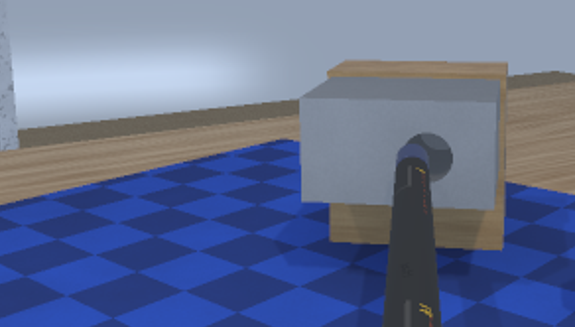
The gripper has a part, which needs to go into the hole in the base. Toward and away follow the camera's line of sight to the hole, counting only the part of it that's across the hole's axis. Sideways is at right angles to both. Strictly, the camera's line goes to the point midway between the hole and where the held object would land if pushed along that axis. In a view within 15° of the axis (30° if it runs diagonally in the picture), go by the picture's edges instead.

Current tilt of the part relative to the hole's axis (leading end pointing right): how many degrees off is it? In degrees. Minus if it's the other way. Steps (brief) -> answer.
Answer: Leading end at [412, 158]
50 mm back along its center line: [412, 223]
If it were straight, that would be at [375, 225]
The difference has a component of 31.7 px right
At about 5.69 px/mm, that's 31.7 / 5.69 = 5.6 mm
Its back end leans asin(5.6 / 50) = 6° that way, so its leading end points left
=> -6

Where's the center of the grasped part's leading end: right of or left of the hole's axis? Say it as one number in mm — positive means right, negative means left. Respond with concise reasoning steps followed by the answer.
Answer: Leading end at [412, 158], hole at [427, 157]
Gap along the axis ≈ 4.5 mm
Pushed straight in, it lands at [414, 153]
Its miss has a component of 13.1 px left
Scale that way ≈ 4.17 px/mm
Offset = 13.1 / 4.17 = 3.1 mm
=> -3.1

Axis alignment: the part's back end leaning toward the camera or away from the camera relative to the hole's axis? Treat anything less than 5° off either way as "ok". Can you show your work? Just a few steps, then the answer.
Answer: If it were straight, the part would be seen about 16° from end-on
It's seen about 13° from end-on
Its back end leans 16 - 13 = 3° toward the camera, so its leading end points away from the camera
=> ok

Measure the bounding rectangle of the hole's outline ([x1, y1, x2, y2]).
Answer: [402, 133, 452, 182]

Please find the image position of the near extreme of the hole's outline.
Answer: [438, 135]

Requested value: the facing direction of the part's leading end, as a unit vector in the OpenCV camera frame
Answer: [0.04, -0.16, 0.99]

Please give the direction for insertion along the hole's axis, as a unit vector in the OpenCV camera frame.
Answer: [0.17, -0.17, 0.97]

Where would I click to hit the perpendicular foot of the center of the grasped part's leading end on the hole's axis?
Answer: [425, 162]
